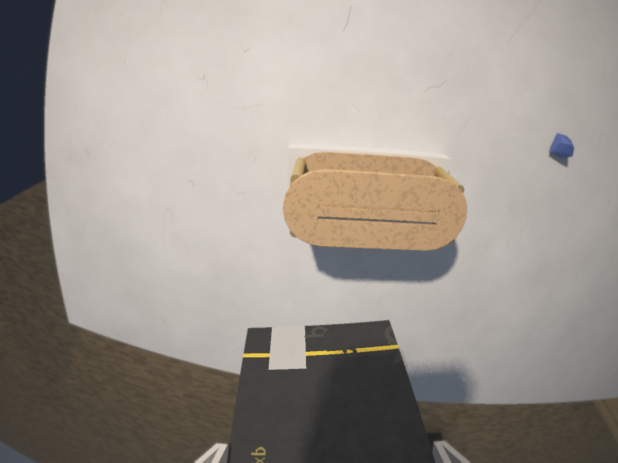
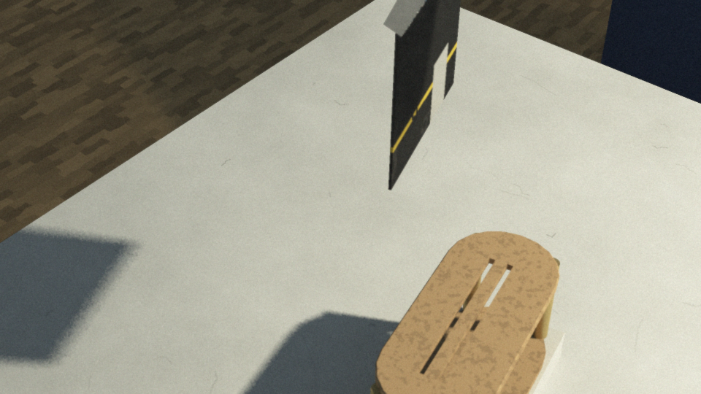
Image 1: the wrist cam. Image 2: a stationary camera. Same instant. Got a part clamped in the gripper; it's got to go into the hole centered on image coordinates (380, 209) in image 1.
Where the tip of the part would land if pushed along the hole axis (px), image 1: x=320, y=268
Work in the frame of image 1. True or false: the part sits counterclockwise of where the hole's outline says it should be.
True.
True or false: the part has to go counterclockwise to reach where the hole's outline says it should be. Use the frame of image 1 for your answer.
False.
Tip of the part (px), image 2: x=422, y=134
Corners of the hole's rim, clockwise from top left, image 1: x=318, y=203, x=438, y=210, x=438, y=214, x=318, y=208
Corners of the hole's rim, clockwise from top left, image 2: x=507, y=264, x=512, y=266, x=443, y=381, x=437, y=378
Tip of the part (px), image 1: x=318, y=325
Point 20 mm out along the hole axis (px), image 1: x=387, y=228
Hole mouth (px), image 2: x=477, y=319
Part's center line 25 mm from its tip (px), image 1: x=323, y=374
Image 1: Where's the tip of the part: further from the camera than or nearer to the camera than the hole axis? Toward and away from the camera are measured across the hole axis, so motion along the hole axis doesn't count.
Further
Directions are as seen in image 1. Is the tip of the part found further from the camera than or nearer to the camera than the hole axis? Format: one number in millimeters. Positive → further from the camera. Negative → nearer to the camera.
+26.2
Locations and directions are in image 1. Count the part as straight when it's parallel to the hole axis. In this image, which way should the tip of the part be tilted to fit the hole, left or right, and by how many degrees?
Right, 4 degrees
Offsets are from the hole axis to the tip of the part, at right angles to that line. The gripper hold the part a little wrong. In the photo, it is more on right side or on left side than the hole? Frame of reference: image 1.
Left side
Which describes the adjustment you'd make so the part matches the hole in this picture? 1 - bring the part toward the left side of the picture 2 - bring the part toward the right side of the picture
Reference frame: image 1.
2
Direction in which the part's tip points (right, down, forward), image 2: [-0.02, 0.73, 0.69]
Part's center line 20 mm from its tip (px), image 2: x=426, y=81
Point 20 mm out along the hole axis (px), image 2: x=483, y=270
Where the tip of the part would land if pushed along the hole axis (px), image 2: x=414, y=237
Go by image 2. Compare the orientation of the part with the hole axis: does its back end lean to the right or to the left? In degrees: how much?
0°
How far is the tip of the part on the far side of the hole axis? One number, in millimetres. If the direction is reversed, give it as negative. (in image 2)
+34.3
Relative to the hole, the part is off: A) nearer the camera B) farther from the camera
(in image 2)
B
